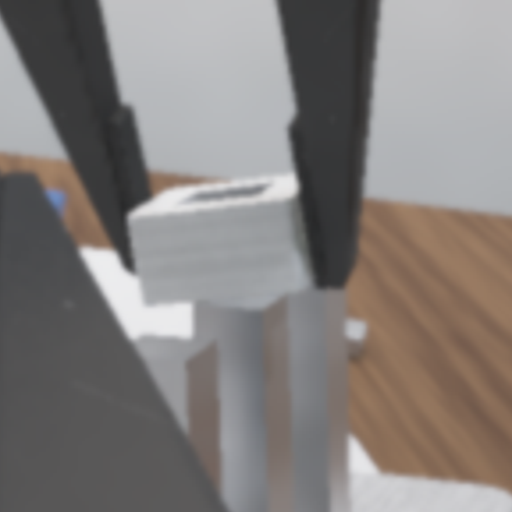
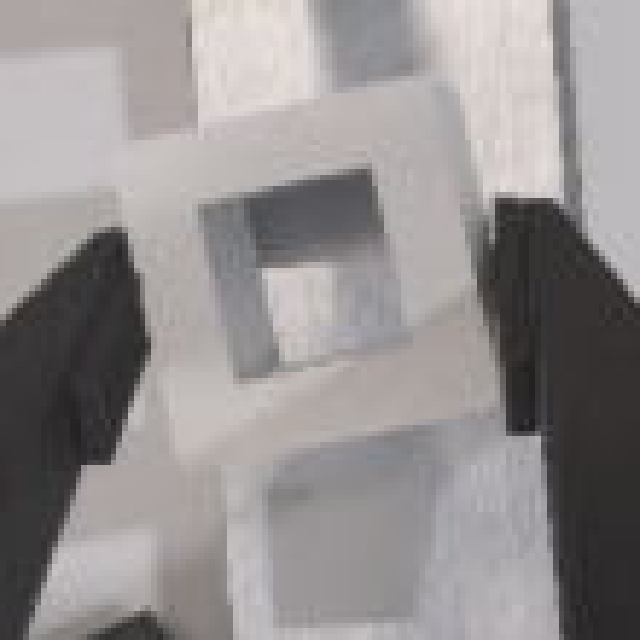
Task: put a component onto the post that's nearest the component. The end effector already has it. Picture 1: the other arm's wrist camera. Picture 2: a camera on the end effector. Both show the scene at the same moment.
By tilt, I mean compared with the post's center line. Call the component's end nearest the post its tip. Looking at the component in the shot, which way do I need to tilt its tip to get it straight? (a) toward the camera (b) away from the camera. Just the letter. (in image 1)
b
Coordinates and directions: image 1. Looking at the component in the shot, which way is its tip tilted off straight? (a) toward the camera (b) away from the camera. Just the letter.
a
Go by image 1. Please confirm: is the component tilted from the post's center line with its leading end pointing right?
Yes
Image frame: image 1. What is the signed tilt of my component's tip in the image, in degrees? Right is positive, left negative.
7°
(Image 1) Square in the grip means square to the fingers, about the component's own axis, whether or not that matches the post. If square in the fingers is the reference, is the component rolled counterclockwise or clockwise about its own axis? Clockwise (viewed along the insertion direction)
Counterclockwise
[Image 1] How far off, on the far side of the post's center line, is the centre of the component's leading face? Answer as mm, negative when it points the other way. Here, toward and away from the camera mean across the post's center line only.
-6
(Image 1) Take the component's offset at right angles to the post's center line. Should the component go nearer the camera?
No
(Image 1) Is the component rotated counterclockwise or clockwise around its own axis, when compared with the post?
Counterclockwise
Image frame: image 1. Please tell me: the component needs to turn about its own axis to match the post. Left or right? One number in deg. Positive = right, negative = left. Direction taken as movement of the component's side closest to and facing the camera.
-9
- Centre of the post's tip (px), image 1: [239, 298]
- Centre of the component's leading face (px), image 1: [239, 282]
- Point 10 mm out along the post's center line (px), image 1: [237, 237]
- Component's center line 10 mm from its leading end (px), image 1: [229, 219]
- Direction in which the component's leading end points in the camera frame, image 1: [0.16, 0.98, 0.09]
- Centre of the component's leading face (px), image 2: [343, 265]
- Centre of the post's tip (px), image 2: [314, 194]
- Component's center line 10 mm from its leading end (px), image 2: [315, 272]
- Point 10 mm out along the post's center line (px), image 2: [302, 194]
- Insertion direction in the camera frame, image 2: [0.02, 0.01, 1.00]
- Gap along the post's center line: 4 mm
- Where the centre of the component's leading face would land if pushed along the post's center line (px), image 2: [347, 263]
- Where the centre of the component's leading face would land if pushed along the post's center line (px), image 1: [240, 307]
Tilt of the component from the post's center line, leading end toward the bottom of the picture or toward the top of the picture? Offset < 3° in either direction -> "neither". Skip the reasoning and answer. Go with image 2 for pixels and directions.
neither
